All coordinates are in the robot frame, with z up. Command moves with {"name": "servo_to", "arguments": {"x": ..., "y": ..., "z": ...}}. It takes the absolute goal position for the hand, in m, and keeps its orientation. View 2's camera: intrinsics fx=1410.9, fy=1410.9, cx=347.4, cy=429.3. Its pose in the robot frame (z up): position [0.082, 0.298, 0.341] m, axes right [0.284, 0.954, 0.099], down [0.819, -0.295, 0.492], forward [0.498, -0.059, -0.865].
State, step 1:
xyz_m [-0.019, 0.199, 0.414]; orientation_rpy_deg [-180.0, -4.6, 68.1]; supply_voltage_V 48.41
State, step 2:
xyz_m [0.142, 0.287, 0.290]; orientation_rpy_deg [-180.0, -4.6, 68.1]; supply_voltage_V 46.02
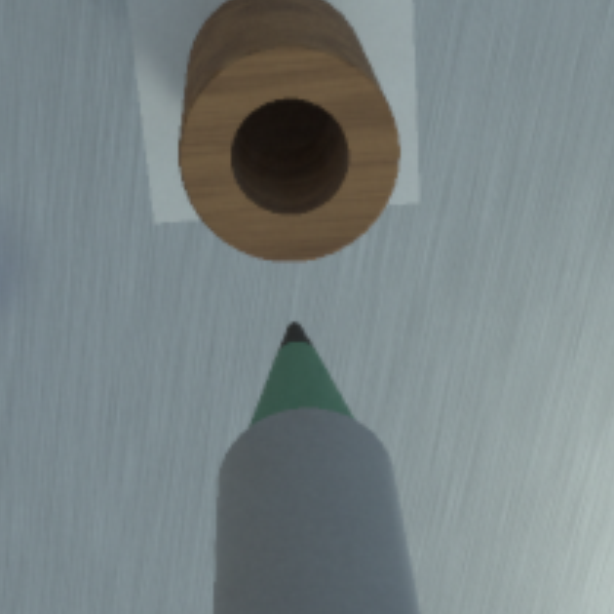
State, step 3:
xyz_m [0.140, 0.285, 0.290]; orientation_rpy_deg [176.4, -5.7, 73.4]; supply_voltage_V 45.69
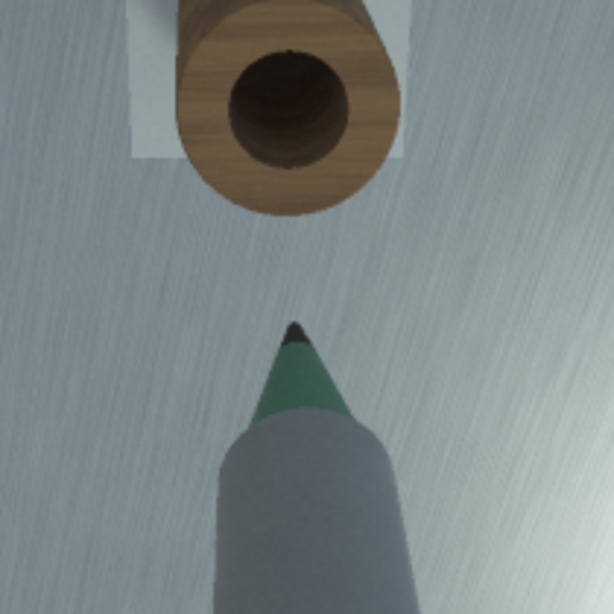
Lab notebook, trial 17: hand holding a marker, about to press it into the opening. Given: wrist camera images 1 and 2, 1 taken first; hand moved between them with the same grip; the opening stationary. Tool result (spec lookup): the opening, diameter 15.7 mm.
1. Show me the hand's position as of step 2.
[0.142, 0.287, 0.290]
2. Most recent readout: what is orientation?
[176.4, -5.7, 73.4]
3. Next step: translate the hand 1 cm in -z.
{"name": "servo_to", "arguments": {"x": 0.140, "y": 0.285, "z": 0.280}}
